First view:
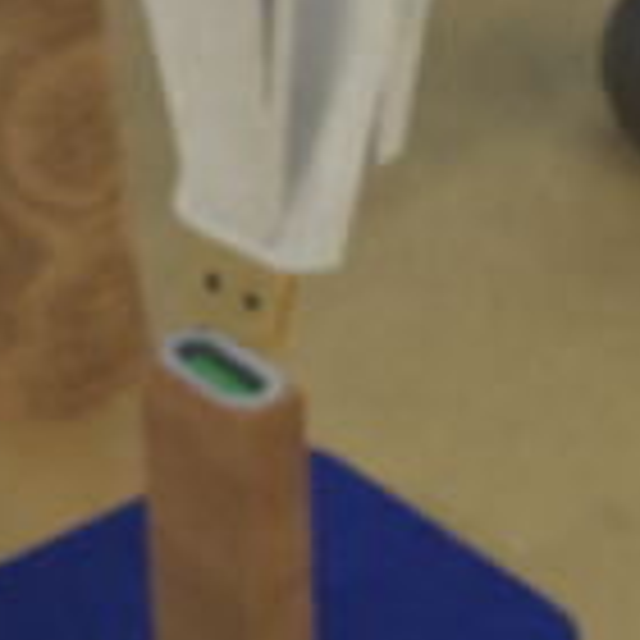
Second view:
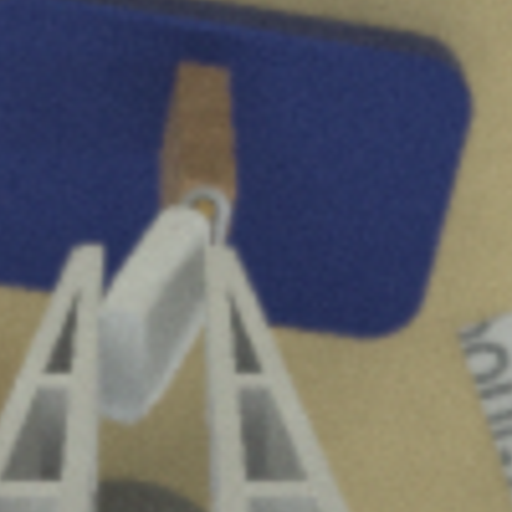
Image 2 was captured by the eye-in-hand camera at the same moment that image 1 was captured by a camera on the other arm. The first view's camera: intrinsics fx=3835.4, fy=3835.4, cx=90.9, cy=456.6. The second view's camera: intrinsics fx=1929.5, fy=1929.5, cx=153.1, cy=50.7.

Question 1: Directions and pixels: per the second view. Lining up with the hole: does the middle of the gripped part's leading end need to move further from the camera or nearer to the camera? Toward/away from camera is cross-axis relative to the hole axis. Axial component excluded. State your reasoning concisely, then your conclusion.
The second view: tip at (203, 235), hole at (199, 233)
The first view: tip at (234, 333), hole at (220, 368)
Let g be the gap along the axis, d the offset away from the second view's camera, and s the offset to the right in the second view
s ≈ 0.5 mm
In the second view it looks 0.2 mm out along the axis: 0.48 g + 0.88 d = 0.2
In the first view it looks 2.3 mm out along the axis: 0.84 g + 0.36 d - 0.41 s = 2.3
Solving: g = 3.8 mm, d = -1.8 mm
So: Further
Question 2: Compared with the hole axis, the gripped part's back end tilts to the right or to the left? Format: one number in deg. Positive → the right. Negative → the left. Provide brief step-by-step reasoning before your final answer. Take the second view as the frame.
Tip at (203, 235)
20 mm back along its center line: (146, 324)
If it were straight, that would be at (208, 339)
The difference has a component of 61.3 px to the left
At about 10.73 px/mm, that's 61.3 / 10.73 = 5.7 mm
Its back end leans asin(5.7 / 20) = 17° that way, so its tip points to the right
So: -17
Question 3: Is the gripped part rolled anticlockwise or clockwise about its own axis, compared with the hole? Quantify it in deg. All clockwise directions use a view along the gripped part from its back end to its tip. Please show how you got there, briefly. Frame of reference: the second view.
Across its tip, its midline runs from (192, 234) to (215, 237)
Matched to the hole, that would run from (192, 232) to (215, 239)
So it's rolled about 10° anticlockwise
So: 10° anticlockwise
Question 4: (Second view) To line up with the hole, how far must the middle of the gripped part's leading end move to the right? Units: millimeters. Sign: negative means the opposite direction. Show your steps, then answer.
Tip at (203, 235), hole at (199, 233)
Gap along the axis ≈ 3.8 mm
Pushed straight in, it lands at (203, 218)
Its miss has a component of 4.5 px to the right
Scale that way ≈ 9.56 px/mm
Offset = 4.5 / 9.56 = 0.5 mm
So: -0.5
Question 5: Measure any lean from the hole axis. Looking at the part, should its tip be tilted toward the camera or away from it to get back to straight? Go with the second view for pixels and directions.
toward
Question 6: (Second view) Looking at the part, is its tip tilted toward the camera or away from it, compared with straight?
away
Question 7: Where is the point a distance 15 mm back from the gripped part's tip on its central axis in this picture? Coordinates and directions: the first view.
(278, 130)
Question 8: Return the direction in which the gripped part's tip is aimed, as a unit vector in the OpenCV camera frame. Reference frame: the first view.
[-0.18, 0.90, 0.40]
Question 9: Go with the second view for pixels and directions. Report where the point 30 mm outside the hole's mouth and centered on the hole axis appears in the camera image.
(205, 393)
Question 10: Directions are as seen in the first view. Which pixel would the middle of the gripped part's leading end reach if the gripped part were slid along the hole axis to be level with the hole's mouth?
(236, 379)
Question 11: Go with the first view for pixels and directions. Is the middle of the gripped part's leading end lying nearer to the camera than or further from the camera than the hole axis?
Nearer
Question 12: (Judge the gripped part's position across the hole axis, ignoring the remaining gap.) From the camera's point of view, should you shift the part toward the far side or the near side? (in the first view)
The far side
